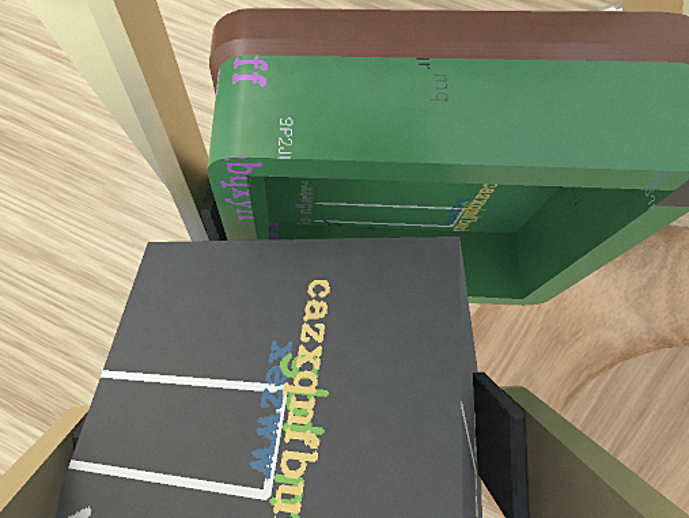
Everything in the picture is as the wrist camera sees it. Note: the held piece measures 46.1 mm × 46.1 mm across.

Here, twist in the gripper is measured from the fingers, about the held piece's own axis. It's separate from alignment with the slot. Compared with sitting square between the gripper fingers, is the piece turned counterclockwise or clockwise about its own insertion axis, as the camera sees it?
Counterclockwise
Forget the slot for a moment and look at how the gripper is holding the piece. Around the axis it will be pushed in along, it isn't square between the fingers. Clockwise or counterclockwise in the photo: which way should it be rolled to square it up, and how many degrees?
clockwise, 15 degrees
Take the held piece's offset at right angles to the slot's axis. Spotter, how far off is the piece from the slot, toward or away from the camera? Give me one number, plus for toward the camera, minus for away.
-1.8 mm
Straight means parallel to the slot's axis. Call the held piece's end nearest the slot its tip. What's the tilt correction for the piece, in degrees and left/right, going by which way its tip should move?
5° left
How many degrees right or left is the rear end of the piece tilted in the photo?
5° left.
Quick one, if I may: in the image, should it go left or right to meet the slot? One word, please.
right
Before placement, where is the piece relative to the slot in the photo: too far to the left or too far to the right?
It's too far to the left.
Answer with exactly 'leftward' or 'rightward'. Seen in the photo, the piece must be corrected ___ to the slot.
rightward
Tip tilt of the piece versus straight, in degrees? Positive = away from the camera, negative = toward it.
+12°
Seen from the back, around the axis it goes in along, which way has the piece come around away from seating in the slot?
Counterclockwise
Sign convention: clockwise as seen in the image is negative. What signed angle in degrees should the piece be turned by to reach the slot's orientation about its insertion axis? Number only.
-17
